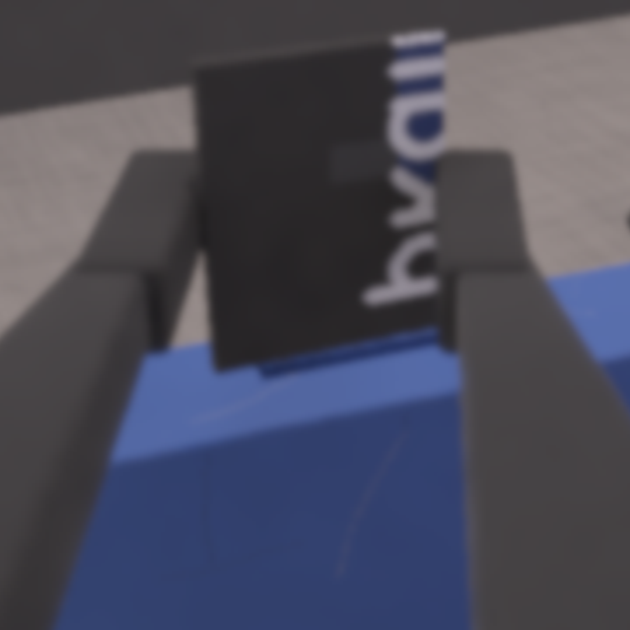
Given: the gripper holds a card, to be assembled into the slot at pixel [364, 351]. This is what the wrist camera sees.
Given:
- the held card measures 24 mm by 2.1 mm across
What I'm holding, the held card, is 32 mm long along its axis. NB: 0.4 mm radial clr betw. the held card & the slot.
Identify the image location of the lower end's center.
(329, 346)
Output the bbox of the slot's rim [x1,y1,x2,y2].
[256, 326, 468, 378]
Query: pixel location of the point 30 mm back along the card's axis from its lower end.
(320, 66)
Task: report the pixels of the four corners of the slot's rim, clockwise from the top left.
(256, 365), (458, 326), (468, 338), (262, 378)
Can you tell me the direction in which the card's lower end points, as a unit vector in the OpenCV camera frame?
[0.00, 0.92, 0.39]
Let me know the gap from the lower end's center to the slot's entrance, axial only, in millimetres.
10.9 mm
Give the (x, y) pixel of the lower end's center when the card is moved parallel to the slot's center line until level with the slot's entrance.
(331, 436)
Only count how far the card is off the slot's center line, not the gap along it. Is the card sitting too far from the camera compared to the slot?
No
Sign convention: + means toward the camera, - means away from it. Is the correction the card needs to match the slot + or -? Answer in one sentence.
The correction is -.
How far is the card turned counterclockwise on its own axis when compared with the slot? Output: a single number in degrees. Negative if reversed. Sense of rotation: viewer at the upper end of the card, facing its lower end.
2
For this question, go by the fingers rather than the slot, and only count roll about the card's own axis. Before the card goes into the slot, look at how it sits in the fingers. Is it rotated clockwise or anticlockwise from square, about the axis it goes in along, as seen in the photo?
It's rotated anticlockwise from square.
